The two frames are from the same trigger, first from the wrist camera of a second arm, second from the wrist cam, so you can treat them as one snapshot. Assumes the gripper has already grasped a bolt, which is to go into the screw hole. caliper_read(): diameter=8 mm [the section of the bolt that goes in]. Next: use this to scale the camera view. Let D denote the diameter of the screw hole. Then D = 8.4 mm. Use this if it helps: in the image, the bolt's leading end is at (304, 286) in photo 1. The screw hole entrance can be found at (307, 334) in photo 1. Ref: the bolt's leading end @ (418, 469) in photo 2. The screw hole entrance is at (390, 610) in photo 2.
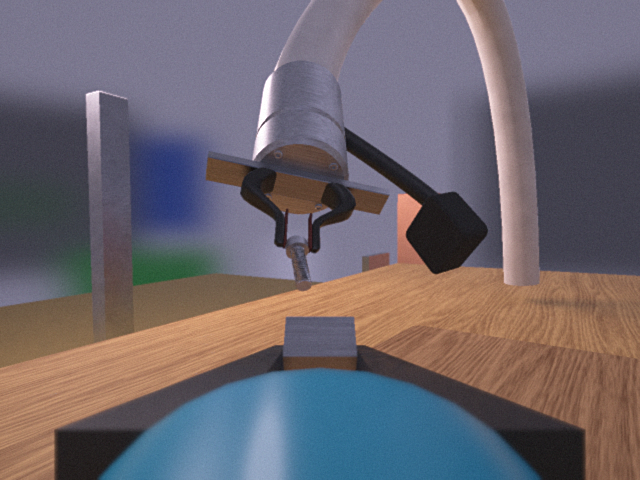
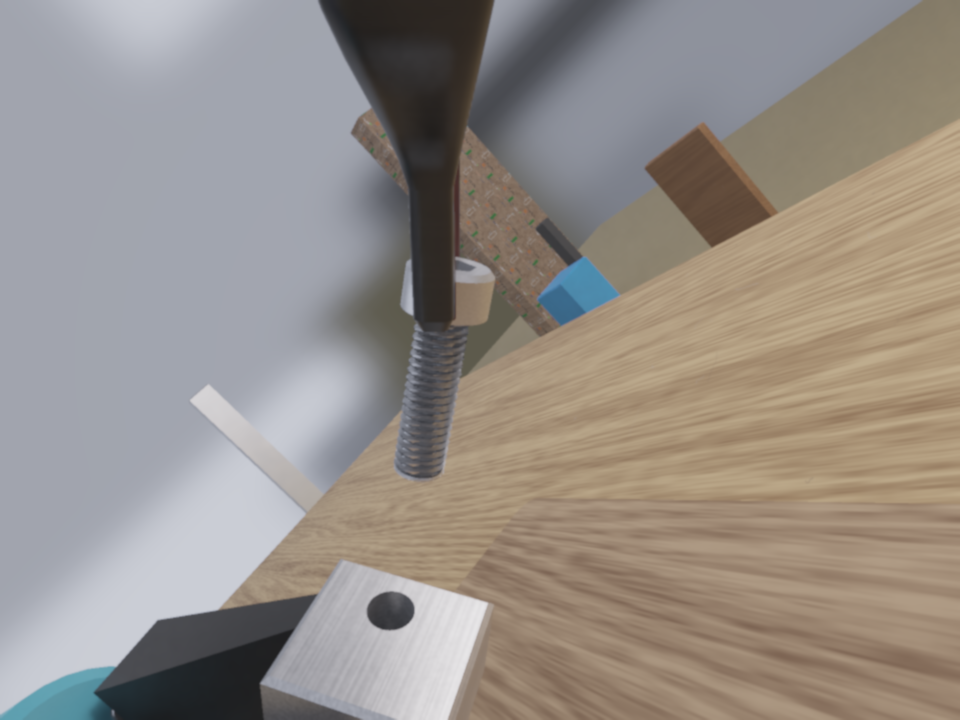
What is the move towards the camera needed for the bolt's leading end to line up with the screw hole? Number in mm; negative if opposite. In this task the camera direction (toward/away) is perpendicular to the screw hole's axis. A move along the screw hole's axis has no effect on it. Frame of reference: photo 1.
2.7
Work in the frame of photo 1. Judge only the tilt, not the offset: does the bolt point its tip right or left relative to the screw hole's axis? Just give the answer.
Right
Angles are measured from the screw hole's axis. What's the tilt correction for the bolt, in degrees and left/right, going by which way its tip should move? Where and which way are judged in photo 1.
9° left
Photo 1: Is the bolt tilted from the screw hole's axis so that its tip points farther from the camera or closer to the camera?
Closer
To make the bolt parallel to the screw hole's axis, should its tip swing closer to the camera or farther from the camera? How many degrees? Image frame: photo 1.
Farther, 3°
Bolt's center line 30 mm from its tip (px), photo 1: (296, 246)
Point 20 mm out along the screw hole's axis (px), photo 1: (308, 298)
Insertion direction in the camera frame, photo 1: [0.00, 0.67, -0.75]
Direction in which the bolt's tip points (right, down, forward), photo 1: [0.17, 0.63, -0.76]
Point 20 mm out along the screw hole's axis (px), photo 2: (394, 524)
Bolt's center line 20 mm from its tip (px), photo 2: (438, 349)
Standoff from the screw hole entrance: 30.0 mm
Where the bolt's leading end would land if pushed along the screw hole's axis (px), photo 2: (409, 603)
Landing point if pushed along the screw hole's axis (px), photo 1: (302, 338)
